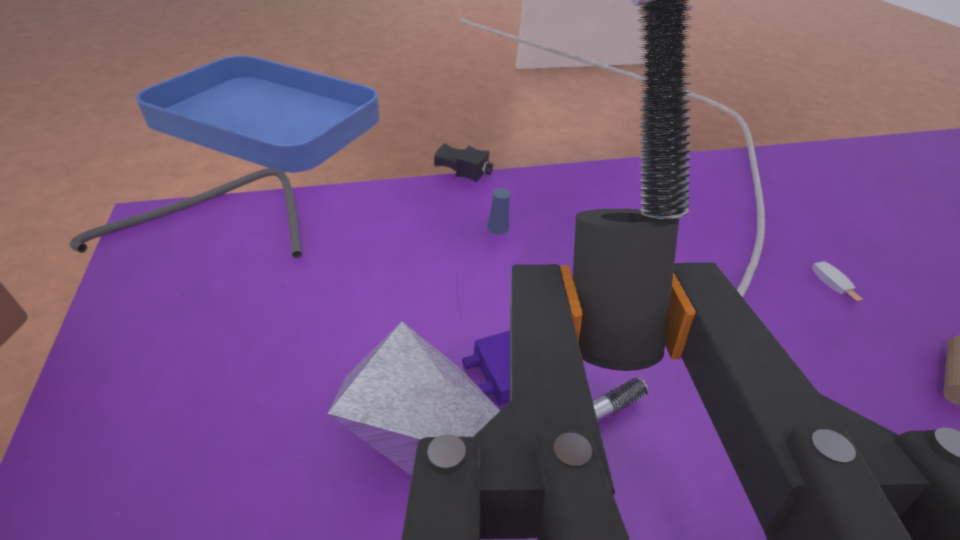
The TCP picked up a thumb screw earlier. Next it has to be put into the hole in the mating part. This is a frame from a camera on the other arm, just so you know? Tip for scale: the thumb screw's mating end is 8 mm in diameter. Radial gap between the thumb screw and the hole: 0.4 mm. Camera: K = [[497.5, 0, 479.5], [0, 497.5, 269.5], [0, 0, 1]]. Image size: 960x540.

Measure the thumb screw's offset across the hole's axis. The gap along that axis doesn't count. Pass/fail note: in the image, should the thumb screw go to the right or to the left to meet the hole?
To the left
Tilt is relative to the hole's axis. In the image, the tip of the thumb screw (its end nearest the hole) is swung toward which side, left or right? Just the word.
right
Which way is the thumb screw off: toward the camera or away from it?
Toward the camera, 1.9 mm.
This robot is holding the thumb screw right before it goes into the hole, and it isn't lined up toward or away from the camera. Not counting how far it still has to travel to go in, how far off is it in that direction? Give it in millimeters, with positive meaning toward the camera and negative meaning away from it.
+1.9 mm
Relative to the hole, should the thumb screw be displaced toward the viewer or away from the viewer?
Away from the viewer
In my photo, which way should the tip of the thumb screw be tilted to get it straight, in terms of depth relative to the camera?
Toward the camera
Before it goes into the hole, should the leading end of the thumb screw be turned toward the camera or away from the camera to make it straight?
toward
